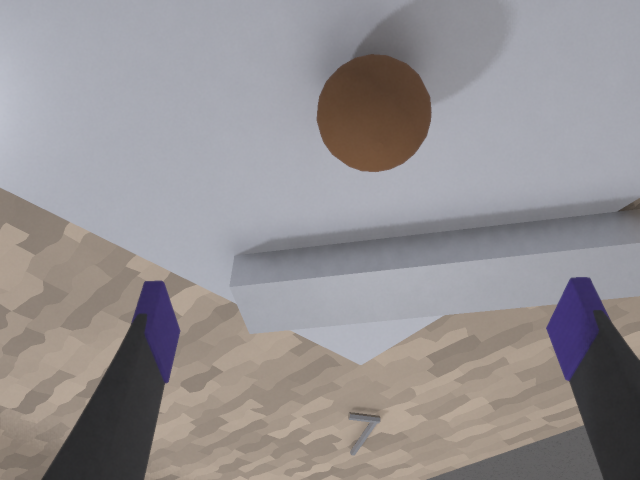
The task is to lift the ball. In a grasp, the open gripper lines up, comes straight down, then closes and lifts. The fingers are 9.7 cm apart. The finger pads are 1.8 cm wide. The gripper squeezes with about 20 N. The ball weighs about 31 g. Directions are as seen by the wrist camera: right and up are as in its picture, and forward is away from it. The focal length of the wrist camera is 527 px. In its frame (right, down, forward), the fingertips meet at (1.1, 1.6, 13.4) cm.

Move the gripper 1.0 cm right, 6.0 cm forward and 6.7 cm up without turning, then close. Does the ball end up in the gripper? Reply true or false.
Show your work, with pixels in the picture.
Open fingertips: (246, 104) and (510, 101)
Their height above the table: 3.8 cm
Way in: clear.
The fingers overlap it by 0.8 cm from their tips.
They meet a corner or a slope.
That's too steep for friction to hold.
Answer: false

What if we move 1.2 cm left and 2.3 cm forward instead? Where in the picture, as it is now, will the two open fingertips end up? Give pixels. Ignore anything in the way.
(153, 296) and (480, 294)

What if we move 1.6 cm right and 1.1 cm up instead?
(236, 264) and (620, 260)

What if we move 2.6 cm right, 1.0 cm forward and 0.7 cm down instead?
(278, 326) and (635, 323)

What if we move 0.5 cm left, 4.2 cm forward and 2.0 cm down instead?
(192, 350) and (483, 348)

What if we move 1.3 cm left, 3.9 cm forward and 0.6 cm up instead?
(167, 273) and (463, 271)

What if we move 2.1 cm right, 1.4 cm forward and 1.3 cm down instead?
(261, 345) and (607, 342)

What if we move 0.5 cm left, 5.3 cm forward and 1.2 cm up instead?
(199, 253) and (474, 250)
